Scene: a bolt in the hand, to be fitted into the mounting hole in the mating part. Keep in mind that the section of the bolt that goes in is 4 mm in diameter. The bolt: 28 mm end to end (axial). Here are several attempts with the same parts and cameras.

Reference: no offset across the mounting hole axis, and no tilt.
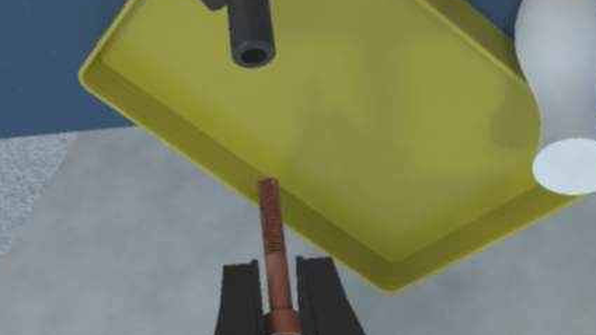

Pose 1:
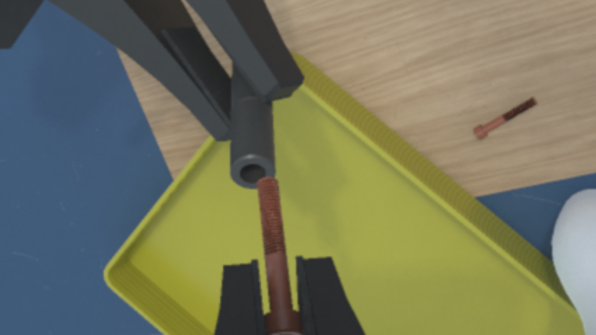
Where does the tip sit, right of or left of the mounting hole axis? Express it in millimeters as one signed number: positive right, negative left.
3
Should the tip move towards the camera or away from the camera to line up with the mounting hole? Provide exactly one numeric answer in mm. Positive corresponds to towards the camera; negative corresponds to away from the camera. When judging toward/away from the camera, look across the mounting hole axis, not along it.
-5

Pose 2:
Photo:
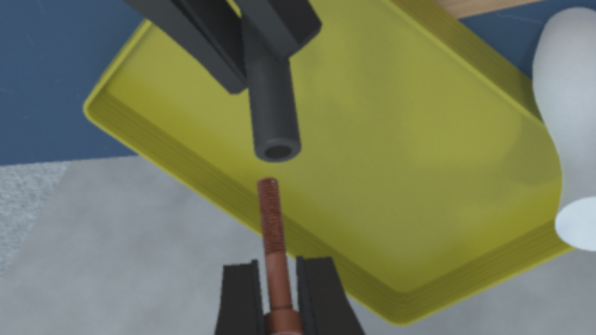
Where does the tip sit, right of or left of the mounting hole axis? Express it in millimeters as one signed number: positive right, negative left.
-3
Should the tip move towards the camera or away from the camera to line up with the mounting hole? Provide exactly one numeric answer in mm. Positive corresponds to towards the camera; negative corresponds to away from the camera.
-3
